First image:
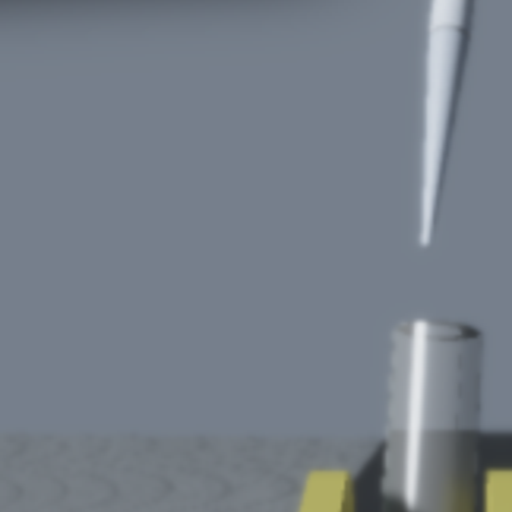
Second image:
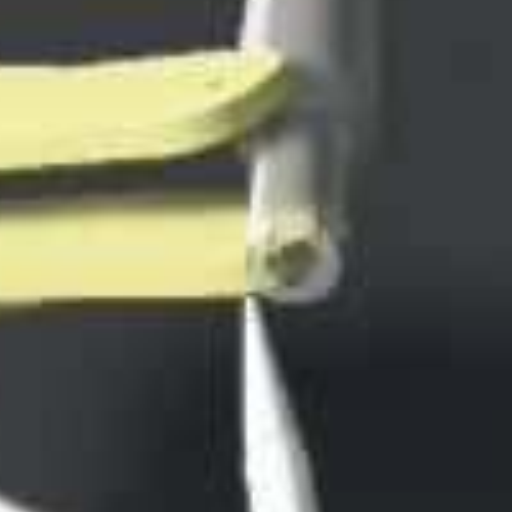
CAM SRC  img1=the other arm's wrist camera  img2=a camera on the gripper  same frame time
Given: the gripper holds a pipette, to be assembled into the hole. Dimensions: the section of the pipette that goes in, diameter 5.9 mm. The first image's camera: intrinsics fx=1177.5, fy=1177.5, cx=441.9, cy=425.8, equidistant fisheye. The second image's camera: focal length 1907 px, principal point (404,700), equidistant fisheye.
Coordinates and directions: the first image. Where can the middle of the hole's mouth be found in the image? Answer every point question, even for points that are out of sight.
(438,330)
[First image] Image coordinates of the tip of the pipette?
(426,246)
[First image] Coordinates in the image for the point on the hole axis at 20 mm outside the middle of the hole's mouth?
(446,192)
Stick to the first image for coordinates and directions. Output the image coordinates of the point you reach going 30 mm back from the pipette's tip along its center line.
(447,61)
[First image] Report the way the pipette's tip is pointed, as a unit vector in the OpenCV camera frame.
[-0.09, 0.95, -0.28]
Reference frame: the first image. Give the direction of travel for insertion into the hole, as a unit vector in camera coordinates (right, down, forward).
[-0.05, 0.99, -0.16]
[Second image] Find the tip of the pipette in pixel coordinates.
(249,300)
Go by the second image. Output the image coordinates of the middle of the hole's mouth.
(293,263)
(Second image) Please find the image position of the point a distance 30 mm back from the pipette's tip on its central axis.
(272,438)
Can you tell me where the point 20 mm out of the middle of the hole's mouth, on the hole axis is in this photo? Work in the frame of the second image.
(288,345)
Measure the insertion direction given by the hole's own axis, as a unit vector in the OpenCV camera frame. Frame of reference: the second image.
[-0.02, -0.66, 0.75]
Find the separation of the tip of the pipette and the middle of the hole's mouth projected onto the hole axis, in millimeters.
10.5 mm
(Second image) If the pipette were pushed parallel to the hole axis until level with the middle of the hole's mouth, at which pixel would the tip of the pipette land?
(254,258)
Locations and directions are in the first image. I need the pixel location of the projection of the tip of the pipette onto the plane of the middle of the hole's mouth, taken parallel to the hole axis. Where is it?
(422,322)
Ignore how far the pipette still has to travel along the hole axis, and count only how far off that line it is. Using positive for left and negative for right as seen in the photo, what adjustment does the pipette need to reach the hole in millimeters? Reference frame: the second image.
-4.8 mm
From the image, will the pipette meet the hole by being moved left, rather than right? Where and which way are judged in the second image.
No
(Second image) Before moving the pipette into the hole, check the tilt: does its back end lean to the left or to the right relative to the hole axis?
Right
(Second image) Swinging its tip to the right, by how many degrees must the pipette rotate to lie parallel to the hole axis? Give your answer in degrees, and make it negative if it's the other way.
7
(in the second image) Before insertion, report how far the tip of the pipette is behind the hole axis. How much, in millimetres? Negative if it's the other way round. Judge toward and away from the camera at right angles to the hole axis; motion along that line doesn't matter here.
-0.1
